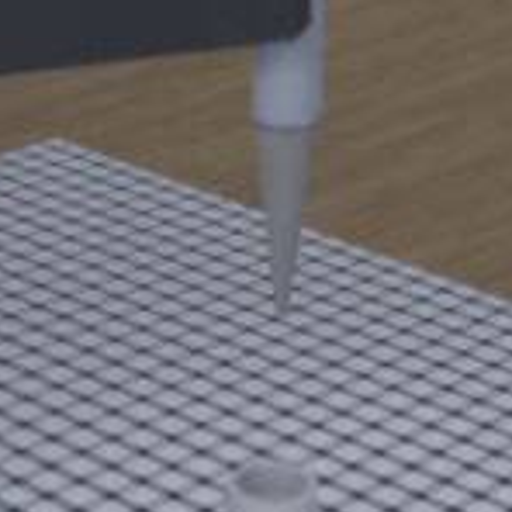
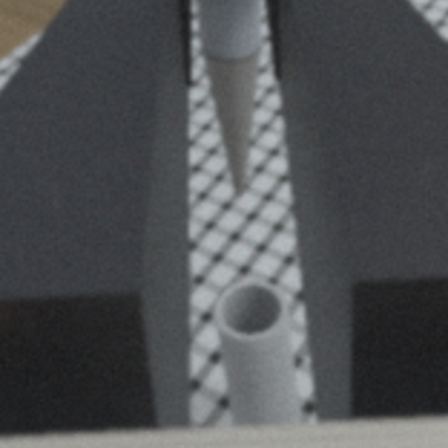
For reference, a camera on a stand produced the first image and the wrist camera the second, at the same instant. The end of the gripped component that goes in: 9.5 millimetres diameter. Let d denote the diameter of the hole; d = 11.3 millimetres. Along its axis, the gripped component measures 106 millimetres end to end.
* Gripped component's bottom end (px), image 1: (281, 311)
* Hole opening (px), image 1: (272, 482)
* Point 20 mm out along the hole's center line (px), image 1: (278, 360)
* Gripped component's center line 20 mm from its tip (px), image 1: (284, 187)
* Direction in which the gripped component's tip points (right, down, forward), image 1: [-0.04, 0.96, 0.29]
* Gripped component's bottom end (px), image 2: (239, 192)
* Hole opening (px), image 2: (251, 309)
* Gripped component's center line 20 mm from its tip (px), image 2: (234, 99)
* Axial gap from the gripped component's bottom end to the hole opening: 28.4 mm
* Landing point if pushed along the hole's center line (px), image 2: (255, 308)
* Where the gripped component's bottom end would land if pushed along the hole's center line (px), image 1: (272, 484)
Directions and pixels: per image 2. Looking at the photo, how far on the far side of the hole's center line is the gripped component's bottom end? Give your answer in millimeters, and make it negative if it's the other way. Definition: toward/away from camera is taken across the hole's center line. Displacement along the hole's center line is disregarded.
0.0
